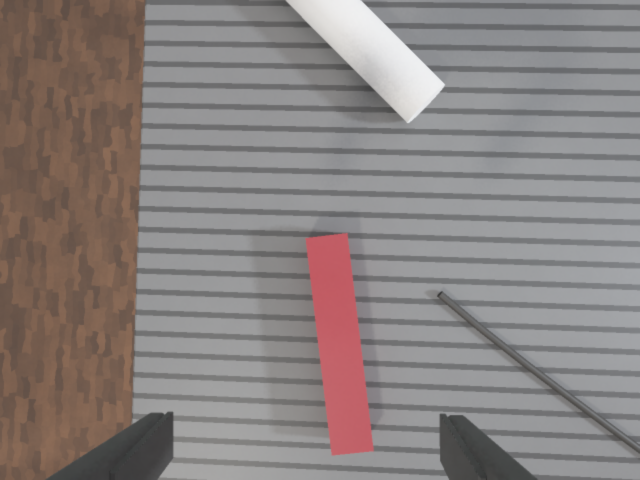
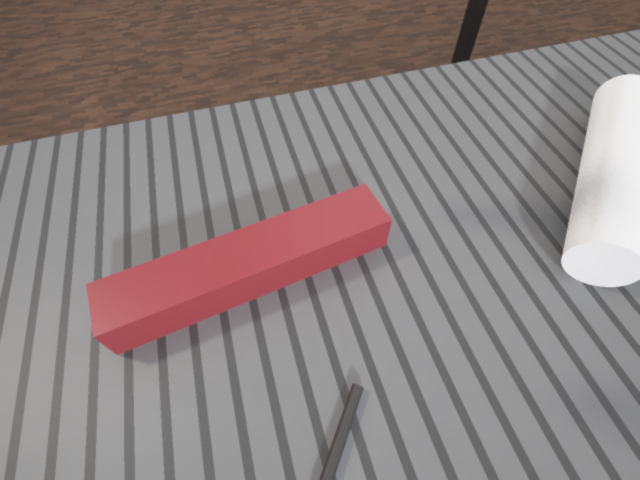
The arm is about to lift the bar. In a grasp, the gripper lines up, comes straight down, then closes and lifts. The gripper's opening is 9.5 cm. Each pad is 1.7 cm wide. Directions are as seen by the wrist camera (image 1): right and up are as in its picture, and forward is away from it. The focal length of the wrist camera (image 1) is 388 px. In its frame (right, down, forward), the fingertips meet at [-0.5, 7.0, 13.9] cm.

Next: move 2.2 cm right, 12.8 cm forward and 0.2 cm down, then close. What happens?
The fingers miss it, and close on air.
